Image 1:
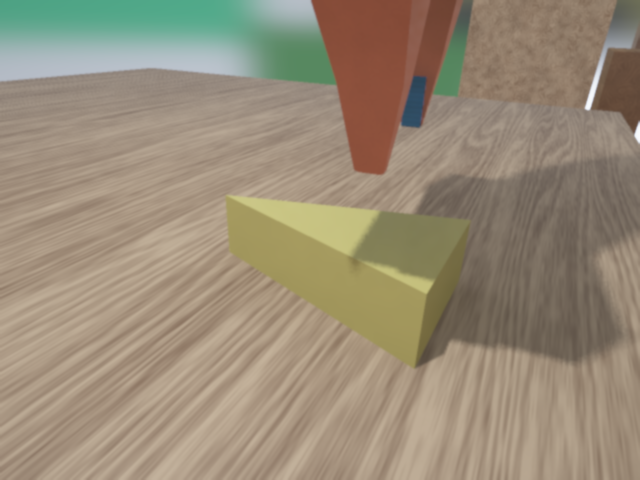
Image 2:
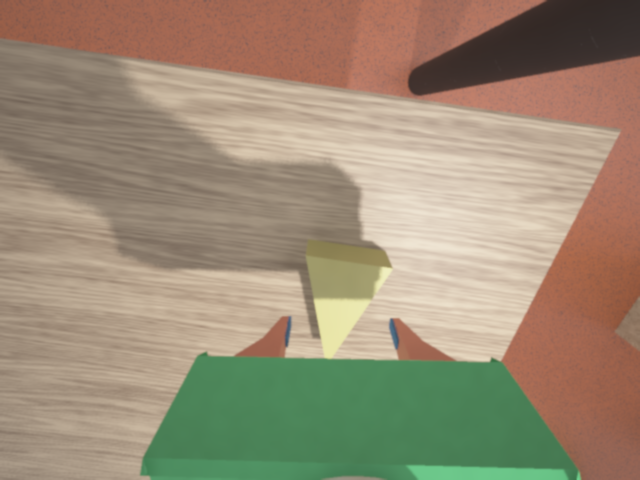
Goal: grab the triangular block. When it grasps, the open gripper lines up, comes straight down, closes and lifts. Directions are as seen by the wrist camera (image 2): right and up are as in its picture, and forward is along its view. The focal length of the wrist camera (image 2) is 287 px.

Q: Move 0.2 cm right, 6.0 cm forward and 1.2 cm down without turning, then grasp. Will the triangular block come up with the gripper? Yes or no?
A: Yes

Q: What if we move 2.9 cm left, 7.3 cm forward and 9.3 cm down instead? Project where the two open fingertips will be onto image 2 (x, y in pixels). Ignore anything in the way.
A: (265, 404) and (334, 406)

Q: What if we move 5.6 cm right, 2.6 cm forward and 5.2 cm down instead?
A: (376, 384) and (461, 386)

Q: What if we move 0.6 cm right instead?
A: (301, 320) and (399, 322)

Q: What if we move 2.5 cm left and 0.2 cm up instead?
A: (250, 317) and (348, 319)

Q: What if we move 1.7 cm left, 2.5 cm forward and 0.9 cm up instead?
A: (270, 297) and (355, 299)

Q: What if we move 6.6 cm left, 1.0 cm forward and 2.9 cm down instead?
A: (190, 361) and (282, 363)

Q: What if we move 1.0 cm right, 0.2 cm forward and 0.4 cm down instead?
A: (308, 326) and (405, 327)

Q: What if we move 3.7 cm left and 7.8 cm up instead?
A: (229, 191) and (327, 193)
